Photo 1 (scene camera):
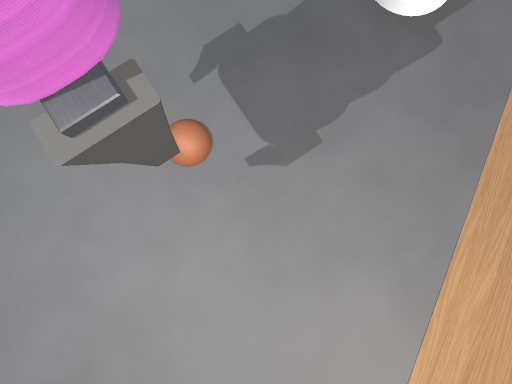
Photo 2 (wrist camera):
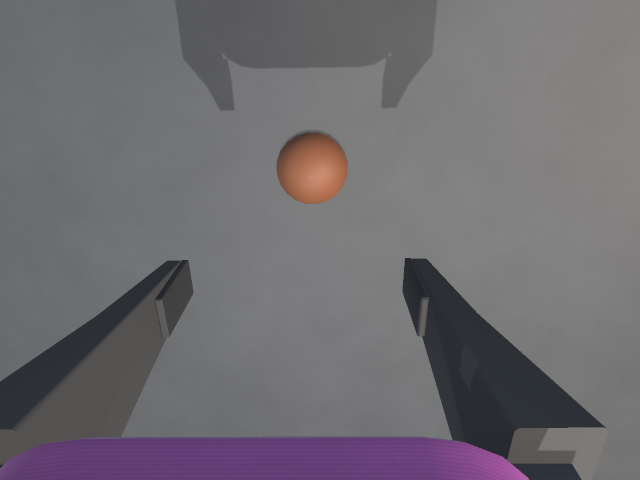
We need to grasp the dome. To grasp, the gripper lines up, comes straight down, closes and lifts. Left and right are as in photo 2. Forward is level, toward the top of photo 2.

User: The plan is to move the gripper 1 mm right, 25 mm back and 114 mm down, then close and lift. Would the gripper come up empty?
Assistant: Yes.

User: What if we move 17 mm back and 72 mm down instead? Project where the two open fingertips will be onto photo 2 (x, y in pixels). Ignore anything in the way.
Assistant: (235, 239) and (376, 238)

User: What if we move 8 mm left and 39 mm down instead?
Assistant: (198, 233) and (368, 231)

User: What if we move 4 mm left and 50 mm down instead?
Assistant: (215, 224) and (376, 222)
